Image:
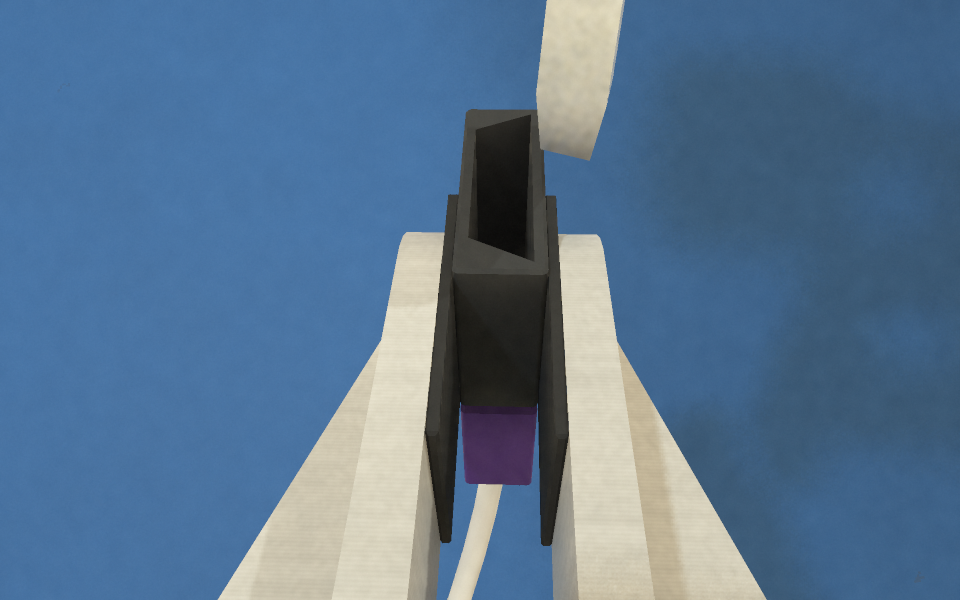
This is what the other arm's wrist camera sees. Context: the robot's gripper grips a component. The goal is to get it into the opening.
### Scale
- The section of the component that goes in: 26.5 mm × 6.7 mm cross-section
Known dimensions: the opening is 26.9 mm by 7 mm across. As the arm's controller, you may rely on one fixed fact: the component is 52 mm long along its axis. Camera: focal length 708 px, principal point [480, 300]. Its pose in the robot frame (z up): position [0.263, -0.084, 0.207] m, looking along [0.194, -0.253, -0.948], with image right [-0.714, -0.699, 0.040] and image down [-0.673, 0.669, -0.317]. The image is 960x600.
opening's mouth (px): [502, 179]
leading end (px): [571, 139]
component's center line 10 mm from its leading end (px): [584, 42]
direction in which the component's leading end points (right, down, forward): [-0.09, 0.91, 0.40]
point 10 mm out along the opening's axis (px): [503, 102]
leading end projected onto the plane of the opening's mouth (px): [567, 179]
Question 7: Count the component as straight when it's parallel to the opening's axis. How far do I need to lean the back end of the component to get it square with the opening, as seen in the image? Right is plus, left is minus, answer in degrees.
-4°
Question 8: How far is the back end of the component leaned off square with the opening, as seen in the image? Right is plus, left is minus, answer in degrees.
4°
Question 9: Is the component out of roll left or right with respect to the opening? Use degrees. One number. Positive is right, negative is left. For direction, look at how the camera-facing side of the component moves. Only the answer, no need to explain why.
-10
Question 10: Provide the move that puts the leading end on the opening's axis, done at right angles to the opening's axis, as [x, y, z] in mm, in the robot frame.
[5.4, 5.1, -0.5]
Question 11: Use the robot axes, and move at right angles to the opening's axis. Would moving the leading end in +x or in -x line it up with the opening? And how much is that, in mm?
+x, 5.4 mm
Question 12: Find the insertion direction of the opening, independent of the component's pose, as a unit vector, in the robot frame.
[-0.32, 0.26, -0.91]
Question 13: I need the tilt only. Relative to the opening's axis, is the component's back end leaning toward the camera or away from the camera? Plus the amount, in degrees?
away, 24 degrees
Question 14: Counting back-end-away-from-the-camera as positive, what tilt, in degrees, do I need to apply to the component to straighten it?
-24 degrees
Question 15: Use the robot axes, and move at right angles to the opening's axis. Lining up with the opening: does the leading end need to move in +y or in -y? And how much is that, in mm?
+y, 5.1 mm
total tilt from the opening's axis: 24 degrees
